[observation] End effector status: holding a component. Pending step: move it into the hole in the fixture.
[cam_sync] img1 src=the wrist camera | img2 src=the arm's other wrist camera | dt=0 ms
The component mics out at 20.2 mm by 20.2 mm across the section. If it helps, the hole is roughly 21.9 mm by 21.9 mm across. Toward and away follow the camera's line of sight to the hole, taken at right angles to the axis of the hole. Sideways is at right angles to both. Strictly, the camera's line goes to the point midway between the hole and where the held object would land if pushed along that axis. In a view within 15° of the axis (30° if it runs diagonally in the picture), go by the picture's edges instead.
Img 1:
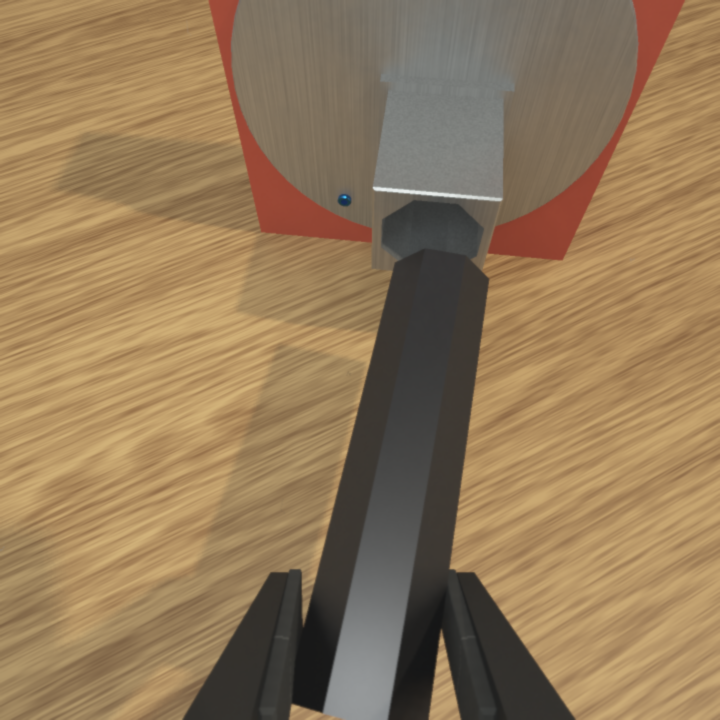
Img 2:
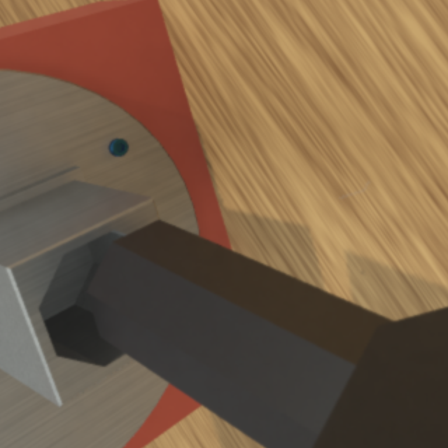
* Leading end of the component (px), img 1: x=439, y=283
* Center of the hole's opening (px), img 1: x=430, y=238
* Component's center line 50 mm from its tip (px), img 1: x=396, y=504
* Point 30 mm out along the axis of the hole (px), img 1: x=420, y=355
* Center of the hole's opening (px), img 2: x=109, y=298
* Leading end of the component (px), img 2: x=150, y=283
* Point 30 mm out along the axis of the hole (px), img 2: x=207, y=338
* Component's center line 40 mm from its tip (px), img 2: x=304, y=366
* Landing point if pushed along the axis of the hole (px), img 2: x=123, y=273
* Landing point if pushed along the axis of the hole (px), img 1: x=441, y=250
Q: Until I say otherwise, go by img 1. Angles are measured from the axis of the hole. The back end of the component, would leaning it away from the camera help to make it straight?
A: Yes
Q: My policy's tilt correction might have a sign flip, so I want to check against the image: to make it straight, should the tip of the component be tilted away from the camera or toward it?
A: The tip should be tilted toward the camera.
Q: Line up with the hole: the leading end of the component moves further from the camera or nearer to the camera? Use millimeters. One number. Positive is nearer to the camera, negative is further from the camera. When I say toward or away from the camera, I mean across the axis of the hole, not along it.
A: 3.7
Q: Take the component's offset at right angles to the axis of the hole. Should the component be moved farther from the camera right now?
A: No
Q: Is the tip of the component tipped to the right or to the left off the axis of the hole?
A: Right
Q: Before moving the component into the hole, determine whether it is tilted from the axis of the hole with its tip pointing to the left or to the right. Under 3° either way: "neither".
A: Right
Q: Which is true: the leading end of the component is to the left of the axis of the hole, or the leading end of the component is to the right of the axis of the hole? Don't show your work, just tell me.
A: Right
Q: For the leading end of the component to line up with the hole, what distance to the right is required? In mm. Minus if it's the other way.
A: -2.7
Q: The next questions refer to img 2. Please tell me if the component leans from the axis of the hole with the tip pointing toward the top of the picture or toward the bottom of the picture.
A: Up
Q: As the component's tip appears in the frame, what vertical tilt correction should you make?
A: Tip tilted down
